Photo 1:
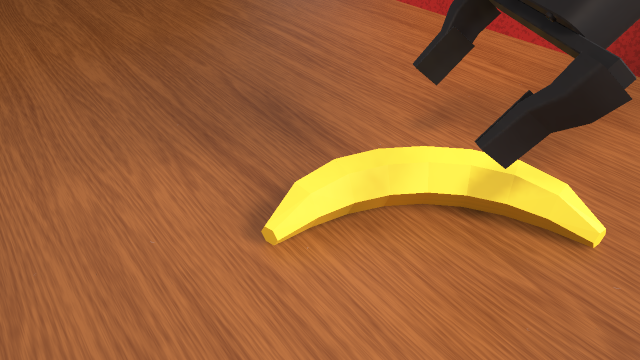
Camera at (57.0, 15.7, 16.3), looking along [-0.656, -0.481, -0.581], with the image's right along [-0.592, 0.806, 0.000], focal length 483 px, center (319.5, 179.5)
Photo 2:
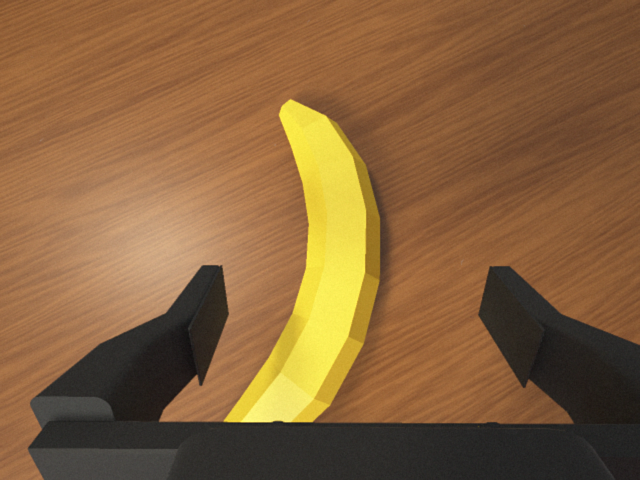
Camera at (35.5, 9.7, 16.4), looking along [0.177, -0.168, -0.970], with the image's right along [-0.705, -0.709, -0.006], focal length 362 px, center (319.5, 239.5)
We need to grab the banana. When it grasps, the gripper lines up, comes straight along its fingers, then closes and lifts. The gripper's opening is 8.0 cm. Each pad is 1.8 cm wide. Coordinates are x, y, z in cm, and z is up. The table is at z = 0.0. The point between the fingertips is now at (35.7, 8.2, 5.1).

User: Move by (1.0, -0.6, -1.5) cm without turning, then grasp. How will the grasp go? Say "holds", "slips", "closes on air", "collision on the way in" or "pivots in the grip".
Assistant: closes on air
